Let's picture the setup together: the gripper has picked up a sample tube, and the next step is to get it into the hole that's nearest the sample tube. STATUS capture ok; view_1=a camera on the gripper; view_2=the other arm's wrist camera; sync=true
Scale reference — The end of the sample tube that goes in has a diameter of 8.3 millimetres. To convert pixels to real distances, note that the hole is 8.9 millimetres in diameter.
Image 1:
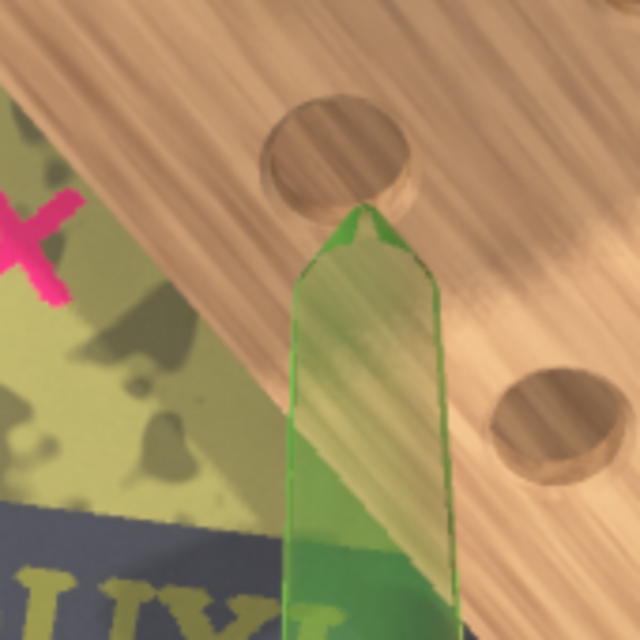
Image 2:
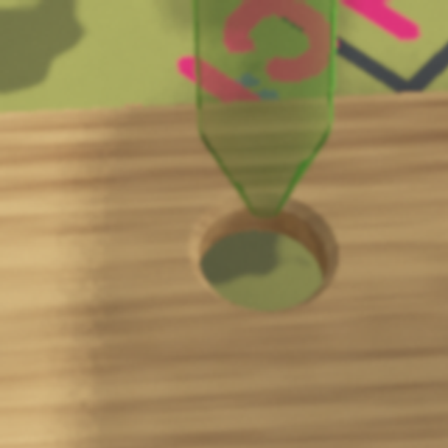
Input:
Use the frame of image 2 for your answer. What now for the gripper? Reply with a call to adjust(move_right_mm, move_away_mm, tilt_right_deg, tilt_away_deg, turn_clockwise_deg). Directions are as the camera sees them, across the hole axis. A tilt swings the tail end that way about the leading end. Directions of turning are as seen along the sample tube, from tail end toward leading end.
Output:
adjust(0.4, 1.4, 6, -3, 0)

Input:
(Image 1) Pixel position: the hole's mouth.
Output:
(340, 169)

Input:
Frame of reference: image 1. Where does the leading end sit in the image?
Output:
(365, 218)

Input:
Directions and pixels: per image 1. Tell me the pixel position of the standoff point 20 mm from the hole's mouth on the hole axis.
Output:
(343, 358)

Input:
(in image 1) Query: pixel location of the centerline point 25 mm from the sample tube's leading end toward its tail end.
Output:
(370, 544)

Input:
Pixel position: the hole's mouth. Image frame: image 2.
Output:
(263, 251)

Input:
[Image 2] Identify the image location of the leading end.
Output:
(265, 206)

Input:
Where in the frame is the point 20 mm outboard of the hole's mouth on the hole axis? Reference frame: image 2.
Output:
(298, 35)

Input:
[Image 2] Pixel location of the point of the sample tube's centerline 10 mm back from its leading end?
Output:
(264, 89)

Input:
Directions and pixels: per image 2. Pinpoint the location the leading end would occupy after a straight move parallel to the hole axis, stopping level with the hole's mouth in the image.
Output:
(255, 266)

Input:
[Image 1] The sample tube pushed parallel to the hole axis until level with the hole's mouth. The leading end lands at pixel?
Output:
(363, 166)

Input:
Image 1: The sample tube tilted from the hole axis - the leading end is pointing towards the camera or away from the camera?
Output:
towards

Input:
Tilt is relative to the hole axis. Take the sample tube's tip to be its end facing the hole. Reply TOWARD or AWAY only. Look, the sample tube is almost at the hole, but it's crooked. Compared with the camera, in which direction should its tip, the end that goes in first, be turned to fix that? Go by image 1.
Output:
AWAY
